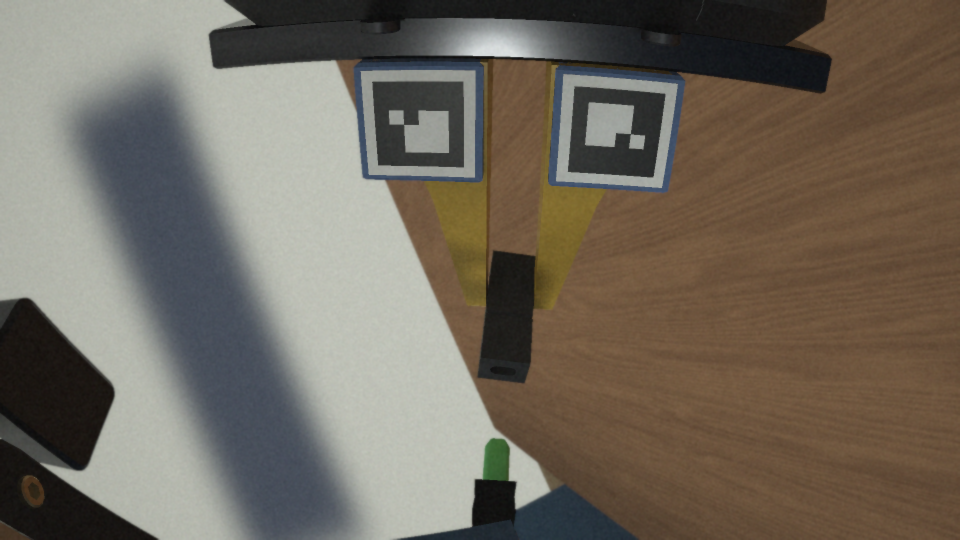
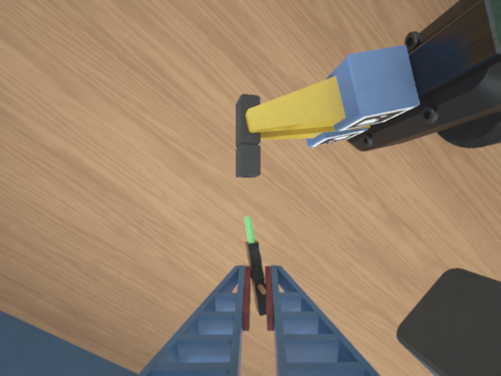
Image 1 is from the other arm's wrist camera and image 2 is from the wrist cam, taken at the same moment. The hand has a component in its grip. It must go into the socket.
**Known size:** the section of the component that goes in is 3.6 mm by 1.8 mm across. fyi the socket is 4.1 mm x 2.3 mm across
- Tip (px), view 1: [497, 440]
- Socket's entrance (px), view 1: [503, 371]
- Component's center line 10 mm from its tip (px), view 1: [494, 500]
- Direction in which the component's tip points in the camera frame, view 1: [0.07, -0.60, 0.80]
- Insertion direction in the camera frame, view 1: [0.10, -0.73, 0.68]
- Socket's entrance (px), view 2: [247, 176]
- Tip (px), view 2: [247, 216]
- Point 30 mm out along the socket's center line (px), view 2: [247, 277]
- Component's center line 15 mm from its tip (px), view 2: [255, 266]
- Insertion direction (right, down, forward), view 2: [0.00, -1.00, 0.06]
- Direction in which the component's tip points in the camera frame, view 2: [-0.16, -0.99, 0.00]
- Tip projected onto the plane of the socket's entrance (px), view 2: [247, 176]
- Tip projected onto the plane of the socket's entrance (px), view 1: [503, 371]
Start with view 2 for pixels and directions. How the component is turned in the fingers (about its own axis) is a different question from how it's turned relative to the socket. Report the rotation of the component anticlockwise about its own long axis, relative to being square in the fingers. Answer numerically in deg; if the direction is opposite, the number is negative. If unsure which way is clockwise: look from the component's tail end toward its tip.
-11
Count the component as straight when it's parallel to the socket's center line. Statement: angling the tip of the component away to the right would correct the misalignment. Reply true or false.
true
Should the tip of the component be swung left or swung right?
It should be swung right.
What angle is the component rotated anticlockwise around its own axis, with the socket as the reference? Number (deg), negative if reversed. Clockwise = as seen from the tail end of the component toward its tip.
5
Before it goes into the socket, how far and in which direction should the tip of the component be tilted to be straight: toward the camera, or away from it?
3° away from the camera
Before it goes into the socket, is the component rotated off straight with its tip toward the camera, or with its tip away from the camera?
It's rotated with its tip toward the camera.
